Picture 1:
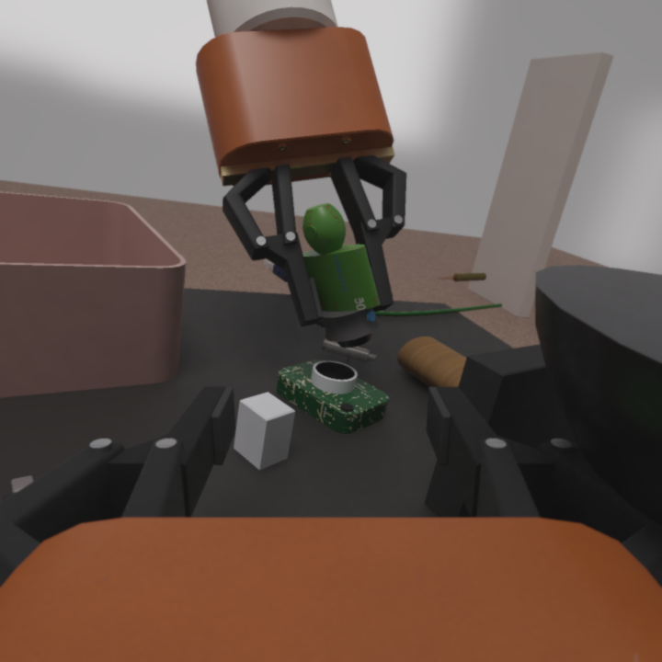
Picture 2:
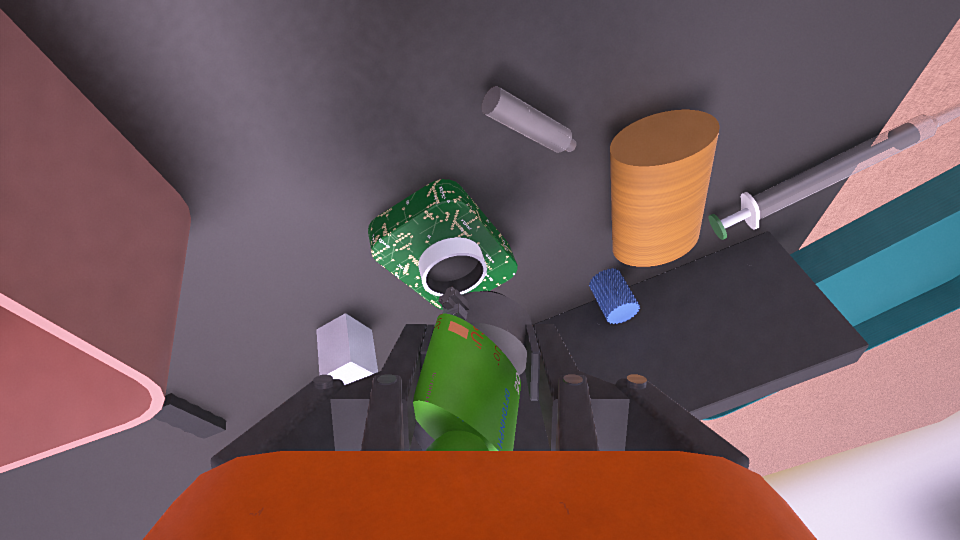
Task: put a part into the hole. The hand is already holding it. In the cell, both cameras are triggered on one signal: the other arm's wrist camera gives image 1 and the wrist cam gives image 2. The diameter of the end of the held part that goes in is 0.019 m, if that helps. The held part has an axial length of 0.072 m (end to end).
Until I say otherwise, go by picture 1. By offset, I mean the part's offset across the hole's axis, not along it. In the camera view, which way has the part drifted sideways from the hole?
To the right
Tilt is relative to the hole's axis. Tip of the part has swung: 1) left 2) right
2
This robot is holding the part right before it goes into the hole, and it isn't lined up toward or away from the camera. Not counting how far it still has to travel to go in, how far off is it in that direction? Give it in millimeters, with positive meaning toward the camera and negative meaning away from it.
-4 mm
